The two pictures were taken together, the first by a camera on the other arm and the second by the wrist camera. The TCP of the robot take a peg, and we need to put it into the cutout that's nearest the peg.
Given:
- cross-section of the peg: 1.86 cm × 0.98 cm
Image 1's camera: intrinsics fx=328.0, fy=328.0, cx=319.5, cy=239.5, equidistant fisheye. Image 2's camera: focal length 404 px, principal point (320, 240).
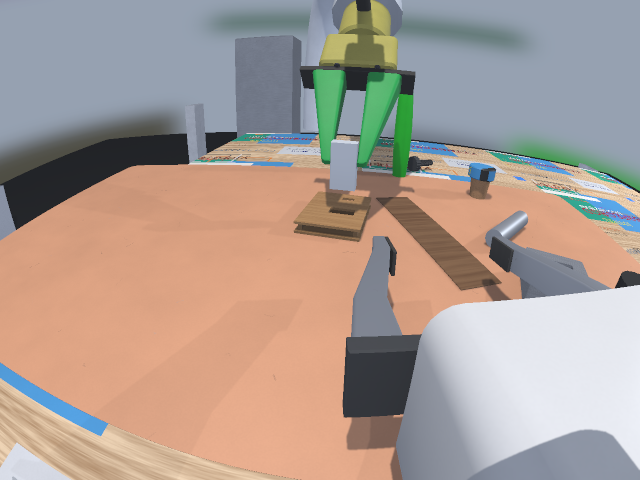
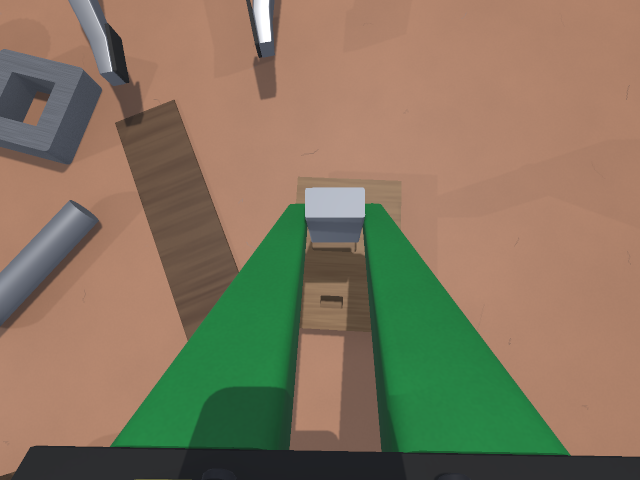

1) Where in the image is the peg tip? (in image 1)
(342, 187)
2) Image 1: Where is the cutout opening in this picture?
(341, 211)
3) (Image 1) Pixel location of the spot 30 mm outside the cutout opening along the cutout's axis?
(343, 172)
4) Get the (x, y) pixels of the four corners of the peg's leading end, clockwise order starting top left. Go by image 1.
(331, 184), (356, 186), (354, 191), (329, 188)
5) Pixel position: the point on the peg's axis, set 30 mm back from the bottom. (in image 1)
(344, 148)
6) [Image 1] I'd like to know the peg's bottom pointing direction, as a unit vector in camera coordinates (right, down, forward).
[-0.02, 0.87, 0.49]
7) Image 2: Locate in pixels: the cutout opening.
(334, 239)
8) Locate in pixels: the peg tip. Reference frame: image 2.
(335, 230)
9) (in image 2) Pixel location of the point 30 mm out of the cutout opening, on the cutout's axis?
(334, 223)
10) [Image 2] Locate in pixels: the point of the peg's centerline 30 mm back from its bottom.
(334, 206)
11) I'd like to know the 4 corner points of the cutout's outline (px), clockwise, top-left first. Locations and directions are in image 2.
(313, 227), (357, 229), (356, 252), (312, 250)
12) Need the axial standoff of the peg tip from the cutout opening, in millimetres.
18.5 mm
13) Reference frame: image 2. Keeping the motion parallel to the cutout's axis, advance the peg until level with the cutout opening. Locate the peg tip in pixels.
(335, 239)
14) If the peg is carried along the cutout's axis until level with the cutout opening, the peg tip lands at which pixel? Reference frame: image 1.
(341, 211)
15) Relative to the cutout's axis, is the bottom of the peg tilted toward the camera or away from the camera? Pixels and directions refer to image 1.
away
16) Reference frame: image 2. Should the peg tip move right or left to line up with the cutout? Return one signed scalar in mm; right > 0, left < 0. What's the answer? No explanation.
-0.2
